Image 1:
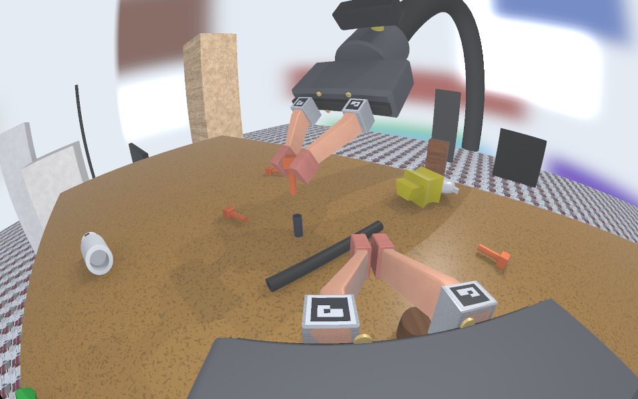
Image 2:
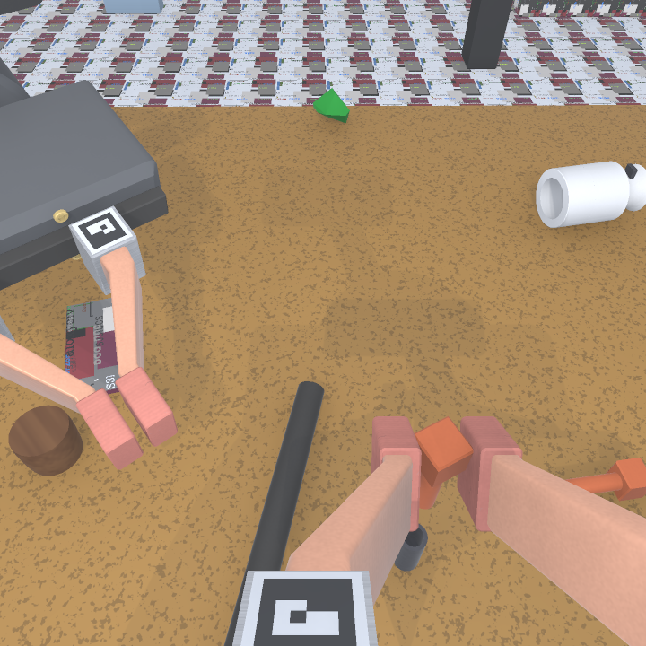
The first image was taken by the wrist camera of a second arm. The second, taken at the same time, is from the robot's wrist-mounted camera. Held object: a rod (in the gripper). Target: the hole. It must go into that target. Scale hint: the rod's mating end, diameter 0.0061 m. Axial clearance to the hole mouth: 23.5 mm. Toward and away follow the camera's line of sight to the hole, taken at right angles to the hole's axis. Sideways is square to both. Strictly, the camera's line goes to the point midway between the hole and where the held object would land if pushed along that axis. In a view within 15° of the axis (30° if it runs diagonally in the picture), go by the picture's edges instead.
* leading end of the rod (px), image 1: (293, 193)
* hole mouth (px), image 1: (297, 216)
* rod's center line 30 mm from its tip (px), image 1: (291, 159)
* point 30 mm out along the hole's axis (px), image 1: (294, 185)
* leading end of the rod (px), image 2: (423, 498)
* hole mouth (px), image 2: (413, 536)
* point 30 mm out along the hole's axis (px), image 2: (428, 497)
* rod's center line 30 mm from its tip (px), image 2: (441, 447)
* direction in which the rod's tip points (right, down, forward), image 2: [0.00, 0.65, 0.76]
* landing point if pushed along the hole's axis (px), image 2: (412, 528)
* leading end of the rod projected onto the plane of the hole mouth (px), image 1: (295, 217)
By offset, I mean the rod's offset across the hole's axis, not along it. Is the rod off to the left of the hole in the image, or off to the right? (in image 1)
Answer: It's off to the left.
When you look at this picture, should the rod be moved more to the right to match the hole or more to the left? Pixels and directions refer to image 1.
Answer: right
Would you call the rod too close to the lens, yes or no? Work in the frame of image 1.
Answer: Yes
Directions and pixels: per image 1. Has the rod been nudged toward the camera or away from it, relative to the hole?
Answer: Toward it
